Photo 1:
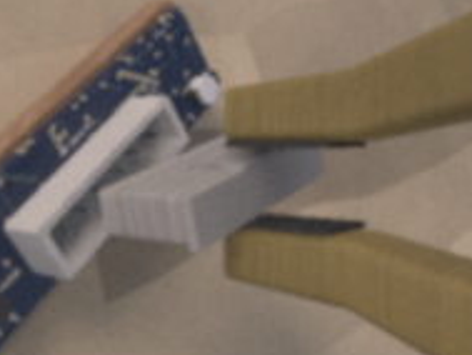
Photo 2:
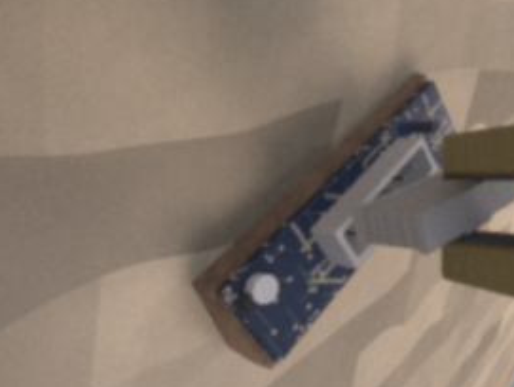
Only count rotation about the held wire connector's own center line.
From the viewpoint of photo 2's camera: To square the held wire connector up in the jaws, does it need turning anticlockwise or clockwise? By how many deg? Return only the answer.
15 deg clockwise
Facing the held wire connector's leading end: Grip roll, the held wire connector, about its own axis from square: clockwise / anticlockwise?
clockwise
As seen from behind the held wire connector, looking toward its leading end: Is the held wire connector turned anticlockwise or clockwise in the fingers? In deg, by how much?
15 deg anticlockwise
